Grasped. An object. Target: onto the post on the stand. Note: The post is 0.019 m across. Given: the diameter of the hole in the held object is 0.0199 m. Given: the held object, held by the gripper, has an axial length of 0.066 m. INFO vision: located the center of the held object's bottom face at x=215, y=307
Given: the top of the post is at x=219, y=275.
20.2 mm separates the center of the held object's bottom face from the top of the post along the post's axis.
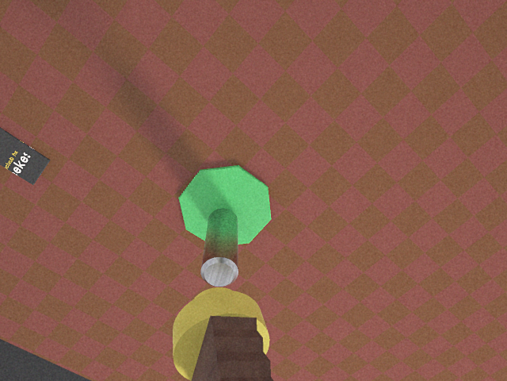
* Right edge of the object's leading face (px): x=240, y=305
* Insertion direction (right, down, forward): [-0.05, -0.44, 0.90]
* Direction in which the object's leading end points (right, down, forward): [-0.23, -0.41, 0.88]
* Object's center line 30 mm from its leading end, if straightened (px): x=210, y=368
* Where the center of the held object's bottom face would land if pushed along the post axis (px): x=217, y=277

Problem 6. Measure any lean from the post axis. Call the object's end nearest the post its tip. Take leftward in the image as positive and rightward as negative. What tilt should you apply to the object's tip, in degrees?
-10.3°

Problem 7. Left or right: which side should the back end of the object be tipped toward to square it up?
Left

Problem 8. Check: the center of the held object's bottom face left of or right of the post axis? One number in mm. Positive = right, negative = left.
-0.8

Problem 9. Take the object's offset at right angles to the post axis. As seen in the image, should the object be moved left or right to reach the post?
Right

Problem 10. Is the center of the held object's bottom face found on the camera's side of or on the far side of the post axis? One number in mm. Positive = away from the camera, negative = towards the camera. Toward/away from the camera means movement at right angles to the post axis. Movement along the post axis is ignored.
1.5

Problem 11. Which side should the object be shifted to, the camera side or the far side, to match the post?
The camera side, 1.5 mm.
